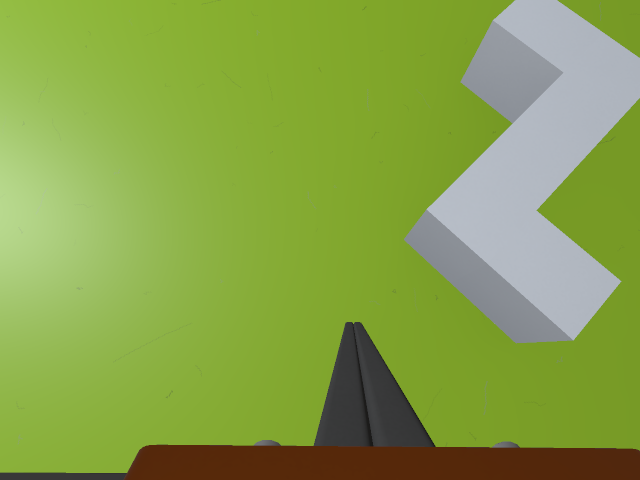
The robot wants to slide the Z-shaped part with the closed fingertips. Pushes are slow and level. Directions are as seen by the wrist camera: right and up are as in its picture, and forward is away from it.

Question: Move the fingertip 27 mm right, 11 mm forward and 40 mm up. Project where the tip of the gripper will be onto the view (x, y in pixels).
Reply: (436, 201)

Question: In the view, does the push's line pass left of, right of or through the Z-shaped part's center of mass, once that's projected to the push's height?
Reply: Left of it

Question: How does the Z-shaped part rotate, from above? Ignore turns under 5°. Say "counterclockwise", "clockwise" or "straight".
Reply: clockwise

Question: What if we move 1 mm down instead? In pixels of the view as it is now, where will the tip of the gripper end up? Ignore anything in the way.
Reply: (352, 338)
